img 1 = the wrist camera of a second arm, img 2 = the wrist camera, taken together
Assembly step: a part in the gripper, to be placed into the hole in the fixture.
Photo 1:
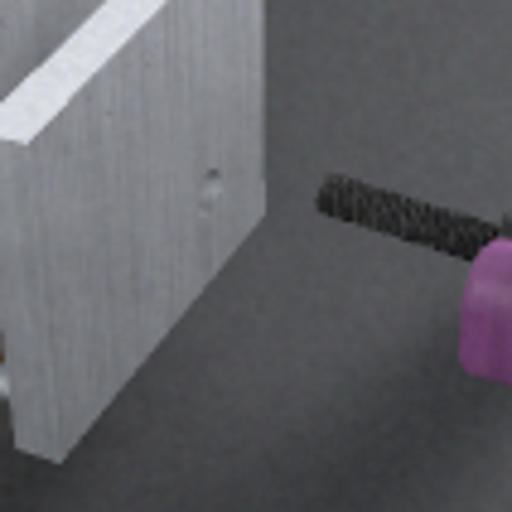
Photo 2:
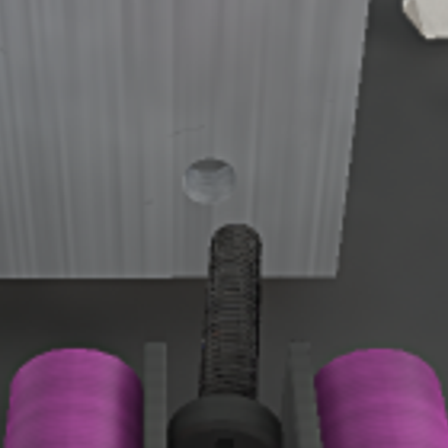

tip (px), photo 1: (324, 192)
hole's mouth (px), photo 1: (208, 192)
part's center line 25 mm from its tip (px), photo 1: (485, 243)
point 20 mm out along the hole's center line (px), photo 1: (335, 229)
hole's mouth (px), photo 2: (209, 181)
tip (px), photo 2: (236, 242)
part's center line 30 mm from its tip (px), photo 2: (225, 427)
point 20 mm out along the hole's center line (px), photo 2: (214, 284)
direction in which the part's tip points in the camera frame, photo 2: [0.08, -0.68, 0.73]
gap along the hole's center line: 17 mm
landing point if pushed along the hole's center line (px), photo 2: (230, 156)
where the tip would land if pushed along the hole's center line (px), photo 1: (216, 161)
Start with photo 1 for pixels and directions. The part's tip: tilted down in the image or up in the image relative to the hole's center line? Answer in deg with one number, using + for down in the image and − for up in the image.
-1
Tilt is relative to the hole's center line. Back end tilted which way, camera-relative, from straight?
Toward the camera.
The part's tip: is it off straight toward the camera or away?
Away, by 5°.
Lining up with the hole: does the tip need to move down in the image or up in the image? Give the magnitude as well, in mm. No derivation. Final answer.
down, 5 mm
